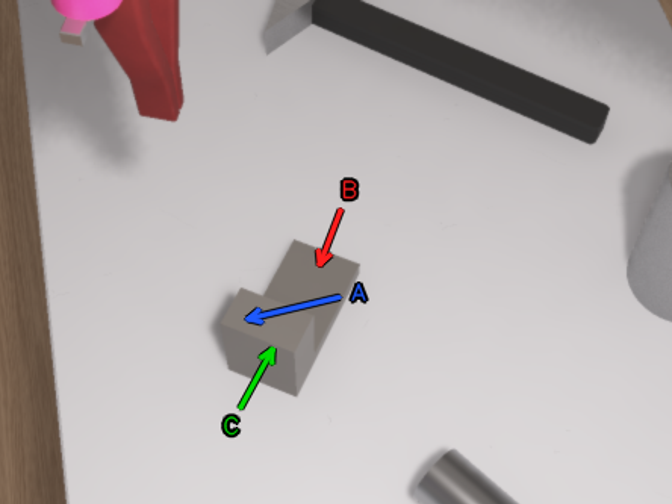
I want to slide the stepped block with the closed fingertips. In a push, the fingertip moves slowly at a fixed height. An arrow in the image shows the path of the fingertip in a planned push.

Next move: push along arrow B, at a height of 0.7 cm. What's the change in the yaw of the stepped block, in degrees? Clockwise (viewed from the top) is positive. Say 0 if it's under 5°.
0
